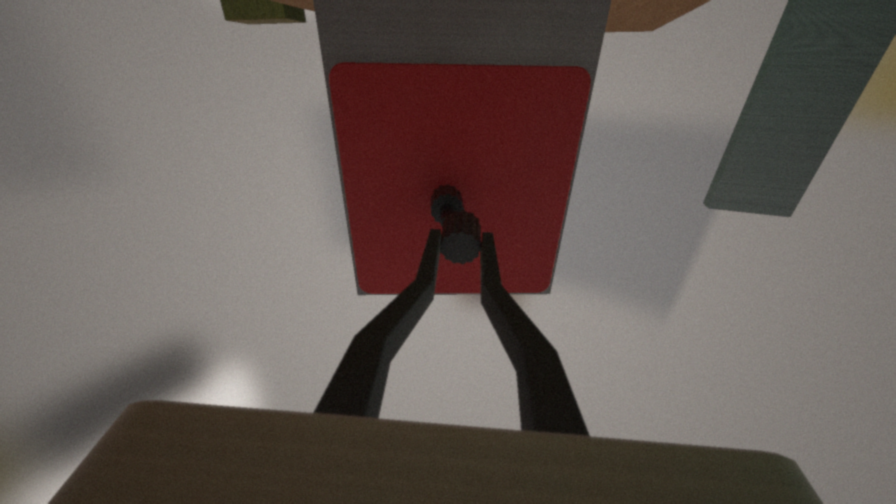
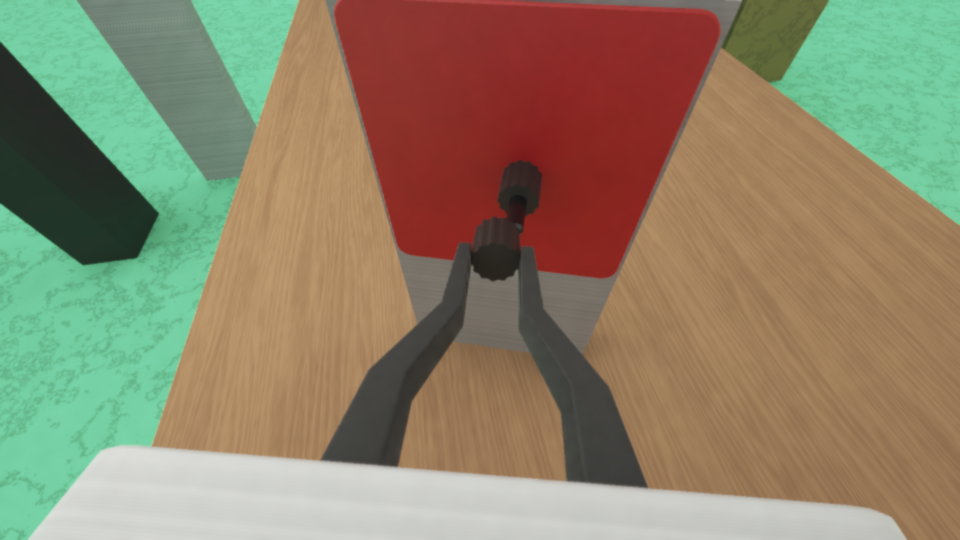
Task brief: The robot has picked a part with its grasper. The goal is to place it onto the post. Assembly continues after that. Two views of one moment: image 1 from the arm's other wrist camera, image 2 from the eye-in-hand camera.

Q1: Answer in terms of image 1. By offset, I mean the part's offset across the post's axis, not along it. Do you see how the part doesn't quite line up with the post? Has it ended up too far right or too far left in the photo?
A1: It's ended up too far right.
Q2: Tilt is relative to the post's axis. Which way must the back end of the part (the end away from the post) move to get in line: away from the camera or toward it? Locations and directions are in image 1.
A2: Toward it
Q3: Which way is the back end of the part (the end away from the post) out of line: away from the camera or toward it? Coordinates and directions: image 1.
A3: Away from the camera
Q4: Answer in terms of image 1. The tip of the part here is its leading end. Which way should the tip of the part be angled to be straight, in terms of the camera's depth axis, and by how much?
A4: Away from the camera, 11°
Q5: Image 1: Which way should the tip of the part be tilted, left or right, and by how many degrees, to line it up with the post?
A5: Left, 7 degrees
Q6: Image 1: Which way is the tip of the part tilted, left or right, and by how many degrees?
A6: Right, 7 degrees
